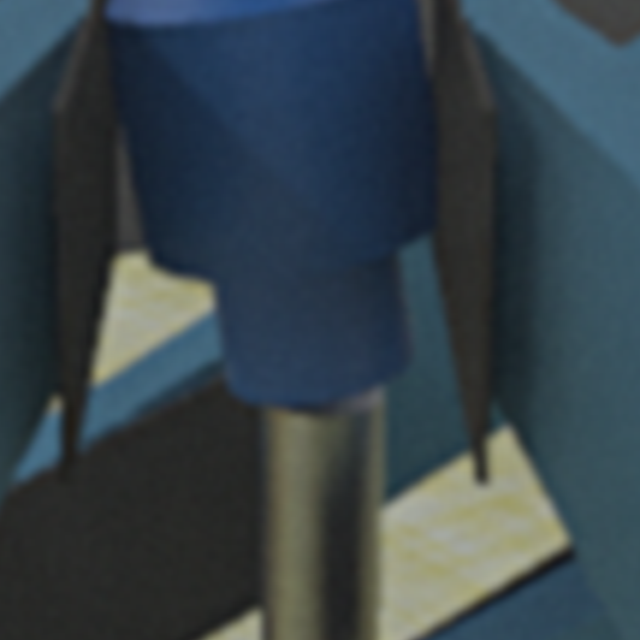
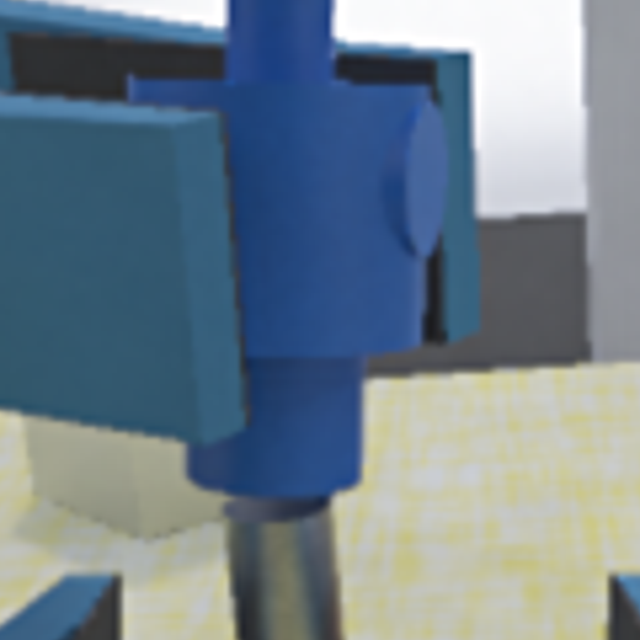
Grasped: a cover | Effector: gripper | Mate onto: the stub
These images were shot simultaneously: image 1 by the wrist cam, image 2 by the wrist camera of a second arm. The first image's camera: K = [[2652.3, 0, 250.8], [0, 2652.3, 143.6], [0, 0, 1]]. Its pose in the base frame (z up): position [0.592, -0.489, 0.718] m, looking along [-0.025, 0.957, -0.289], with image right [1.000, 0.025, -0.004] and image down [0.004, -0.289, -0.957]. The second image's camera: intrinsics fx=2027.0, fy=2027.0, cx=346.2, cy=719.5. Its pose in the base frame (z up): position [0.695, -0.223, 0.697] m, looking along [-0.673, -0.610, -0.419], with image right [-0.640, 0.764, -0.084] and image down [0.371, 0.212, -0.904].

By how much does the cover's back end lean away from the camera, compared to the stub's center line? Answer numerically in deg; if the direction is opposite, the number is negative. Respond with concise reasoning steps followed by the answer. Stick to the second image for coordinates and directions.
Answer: If it were straight, the cover would be seen about 72° from end-on
It's seen about 79° from end-on
Its back end leans 79 - 72 = 7° farther from the camera, so its lower end points closer to the camera
Answer: 7

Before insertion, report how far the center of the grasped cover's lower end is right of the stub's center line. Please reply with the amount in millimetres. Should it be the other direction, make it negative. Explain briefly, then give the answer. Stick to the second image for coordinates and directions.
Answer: Lower end at x=274, y=481, stub at x=276, y=504
Gap along the axis ≈ 1.7 mm
Pushed straight on, it lands at x=276, y=504
Its miss has a component of 0.0 px right
Scale that way ≈ 13.67 px/mm
Offset = 0.0 / 13.67 = 0.0 mm
Answer: 0.0

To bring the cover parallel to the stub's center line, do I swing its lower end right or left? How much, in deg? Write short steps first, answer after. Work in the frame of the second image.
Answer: Lower end at x=274, y=481
30 mm back along its center line: x=280, y=47
If it were straight, that would be at x=230, y=52
The difference has a component of 51.2 px right
At about 14.82 px/mm, that's 51.2 / 14.82 = 3.5 mm
Its back end leans asin(3.5 / 30) = 7° that way, so its lower end points left
Answer: 7° right
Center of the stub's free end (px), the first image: x=322, y=393
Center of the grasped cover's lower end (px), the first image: x=322, y=369
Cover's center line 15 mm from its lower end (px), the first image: x=285, y=161
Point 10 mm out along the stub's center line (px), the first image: x=323, y=254
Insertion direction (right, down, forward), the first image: [0.00, 0.96, 0.29]
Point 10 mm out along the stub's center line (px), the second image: x=262, y=371
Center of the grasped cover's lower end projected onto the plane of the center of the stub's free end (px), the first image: x=322, y=393
